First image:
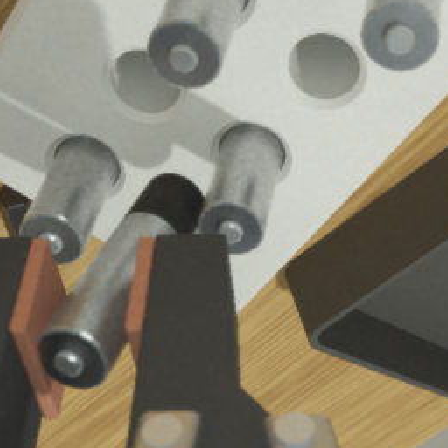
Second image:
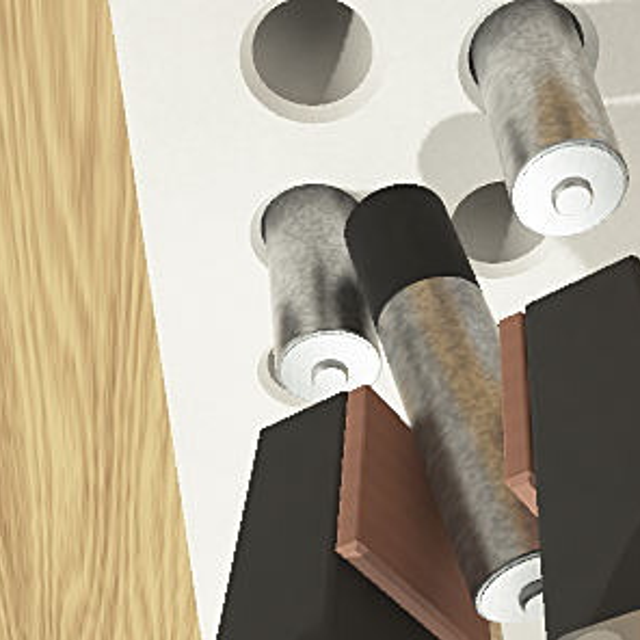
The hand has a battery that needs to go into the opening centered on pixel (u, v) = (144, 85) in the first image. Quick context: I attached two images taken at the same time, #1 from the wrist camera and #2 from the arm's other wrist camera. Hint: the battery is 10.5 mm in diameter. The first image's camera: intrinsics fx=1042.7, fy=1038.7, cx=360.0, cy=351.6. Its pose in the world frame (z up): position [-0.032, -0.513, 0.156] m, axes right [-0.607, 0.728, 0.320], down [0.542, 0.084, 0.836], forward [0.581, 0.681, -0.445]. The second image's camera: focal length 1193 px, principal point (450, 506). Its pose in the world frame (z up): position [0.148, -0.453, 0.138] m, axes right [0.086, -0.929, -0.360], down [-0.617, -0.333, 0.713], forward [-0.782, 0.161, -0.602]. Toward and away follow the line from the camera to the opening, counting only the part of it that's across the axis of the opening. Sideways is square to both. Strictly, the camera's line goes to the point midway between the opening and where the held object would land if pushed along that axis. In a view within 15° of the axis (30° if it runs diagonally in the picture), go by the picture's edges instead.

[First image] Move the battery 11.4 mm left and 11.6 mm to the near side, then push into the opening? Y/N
No. Tilt the battery's back end 8.1° right and 3.0° to the far side, pivoting on its leading end. Then make that move, and guide it straight in.
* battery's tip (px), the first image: (176, 199)
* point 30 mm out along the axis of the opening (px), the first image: (96, 192)
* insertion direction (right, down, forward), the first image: [0.08, -0.69, 0.72]
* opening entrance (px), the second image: (502, 230)
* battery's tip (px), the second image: (394, 224)
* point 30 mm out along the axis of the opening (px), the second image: (554, 431)
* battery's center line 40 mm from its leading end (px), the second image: (522, 548)
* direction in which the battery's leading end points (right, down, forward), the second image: [-0.28, -0.78, 0.56]
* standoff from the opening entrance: 9.7 mm
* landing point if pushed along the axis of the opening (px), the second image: (384, 164)
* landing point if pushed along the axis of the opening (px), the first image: (187, 167)

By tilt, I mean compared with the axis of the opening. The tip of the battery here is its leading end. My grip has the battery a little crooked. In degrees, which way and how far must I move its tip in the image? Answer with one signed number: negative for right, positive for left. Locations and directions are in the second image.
-7.9°

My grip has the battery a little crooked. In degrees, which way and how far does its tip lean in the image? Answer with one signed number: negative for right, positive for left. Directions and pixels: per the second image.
7.9°

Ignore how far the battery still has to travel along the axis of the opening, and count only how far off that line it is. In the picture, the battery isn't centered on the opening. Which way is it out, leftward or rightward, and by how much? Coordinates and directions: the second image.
Leftward, 10.9 mm

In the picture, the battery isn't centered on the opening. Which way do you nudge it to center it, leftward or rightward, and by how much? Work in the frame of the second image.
Rightward, 10.9 mm

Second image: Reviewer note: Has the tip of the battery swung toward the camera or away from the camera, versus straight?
The tip has swung 3.3° toward the camera.
